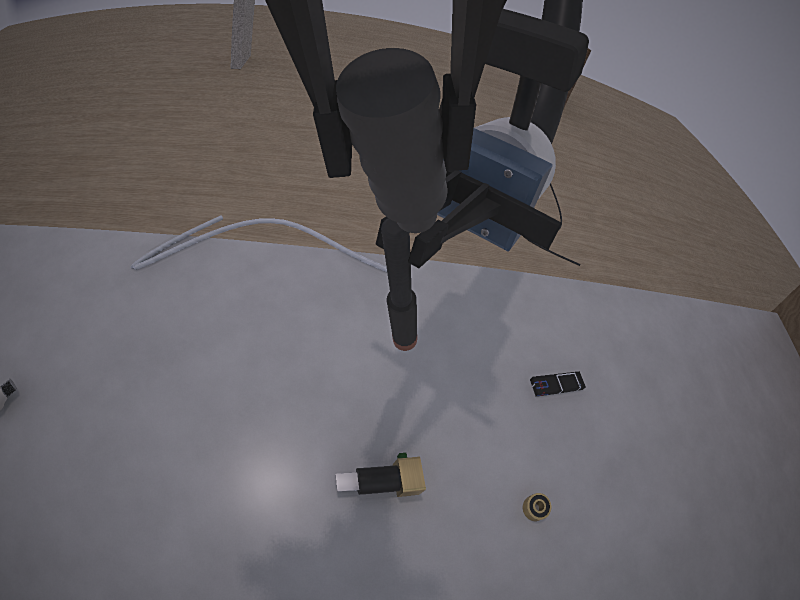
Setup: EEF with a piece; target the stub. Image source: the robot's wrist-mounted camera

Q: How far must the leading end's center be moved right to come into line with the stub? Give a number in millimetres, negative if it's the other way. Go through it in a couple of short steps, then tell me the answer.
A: Leading end at [416, 214], stub at [395, 225]
Gap along the axis ≈ 11.1 mm
Pushed straight on, it lands at [416, 231]
Its miss has a component of 21.0 px right
Scale that way ≈ 2.59 px/mm
Offset = 21.0 / 2.59 = 8.1 mm
So: -8.1

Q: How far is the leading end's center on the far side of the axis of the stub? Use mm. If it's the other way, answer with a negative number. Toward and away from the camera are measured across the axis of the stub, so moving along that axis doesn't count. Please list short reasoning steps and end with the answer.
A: Leading end at [416, 214], stub at [395, 225]
Gap along the axis ≈ 11.1 mm
Pushed straight on, it lands at [416, 231]
Its miss has a component of 6.5 px toward the camera
Scale that way ≈ 2.13 px/mm
Offset = 6.5 / 2.13 = 3.1 mm
So: -3.1

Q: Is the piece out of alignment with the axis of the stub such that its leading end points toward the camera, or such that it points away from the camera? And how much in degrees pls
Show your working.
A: Leading end at [416, 214]
50 mm back along its center line: [397, 132]
If it were straight, that would be at [414, 106]
The difference has a component of 21.7 px toward the camera
At about 2.42 px/mm, that's 21.7 / 2.42 = 9.0 mm
Its tail end leans asin(9.0 / 50) = 10° that way, so its leading end points away from the camera
So: away, 10°

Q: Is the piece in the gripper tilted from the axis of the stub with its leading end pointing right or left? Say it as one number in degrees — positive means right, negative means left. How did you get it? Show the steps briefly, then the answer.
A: Leading end at [416, 214]
50 mm back along its center line: [397, 132]
If it were straight, that would be at [414, 106]
The difference has a component of 19.0 px left
At about 3.83 px/mm, that's 19.0 / 3.83 = 5.0 mm
Its tail end leans asin(5.0 / 50) = 6° that way, so its leading end points right
So: 6

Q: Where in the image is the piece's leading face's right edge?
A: [437, 212]

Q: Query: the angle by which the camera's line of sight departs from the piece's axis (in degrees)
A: 26°

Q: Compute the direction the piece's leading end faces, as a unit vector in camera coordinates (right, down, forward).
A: [0.13, 0.24, 0.96]

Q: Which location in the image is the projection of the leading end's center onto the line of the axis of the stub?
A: [393, 208]

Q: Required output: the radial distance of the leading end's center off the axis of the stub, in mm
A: 8.7 mm
